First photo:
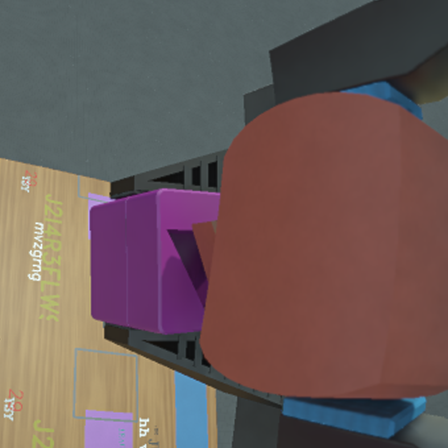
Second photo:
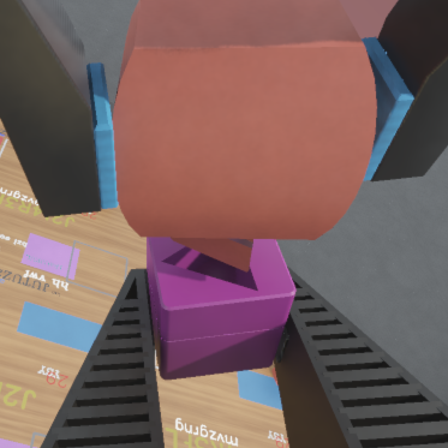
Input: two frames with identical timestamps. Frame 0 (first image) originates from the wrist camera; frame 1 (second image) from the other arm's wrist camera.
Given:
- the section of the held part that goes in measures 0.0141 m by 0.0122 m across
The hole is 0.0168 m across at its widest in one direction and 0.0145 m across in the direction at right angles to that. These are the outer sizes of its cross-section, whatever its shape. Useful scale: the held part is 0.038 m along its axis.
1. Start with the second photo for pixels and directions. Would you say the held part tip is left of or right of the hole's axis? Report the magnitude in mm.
0.1 mm right
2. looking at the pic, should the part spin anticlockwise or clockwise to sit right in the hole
anticlockwise
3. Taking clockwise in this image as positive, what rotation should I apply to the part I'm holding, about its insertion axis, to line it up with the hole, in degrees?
-11°
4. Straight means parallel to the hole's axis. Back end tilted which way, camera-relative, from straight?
Away from the camera.
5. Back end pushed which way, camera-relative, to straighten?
Toward the camera.
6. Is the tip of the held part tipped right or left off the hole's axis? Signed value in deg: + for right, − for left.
1
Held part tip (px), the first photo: (223, 259)
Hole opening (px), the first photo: (209, 260)
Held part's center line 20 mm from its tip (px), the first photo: (317, 257)
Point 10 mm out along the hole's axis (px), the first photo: (252, 260)
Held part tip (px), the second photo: (219, 241)
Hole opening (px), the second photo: (217, 255)
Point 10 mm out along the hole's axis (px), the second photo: (222, 214)
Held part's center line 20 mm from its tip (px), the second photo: (229, 140)
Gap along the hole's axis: 3.4 mm
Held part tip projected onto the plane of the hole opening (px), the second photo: (217, 255)
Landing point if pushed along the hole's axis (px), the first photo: (209, 259)
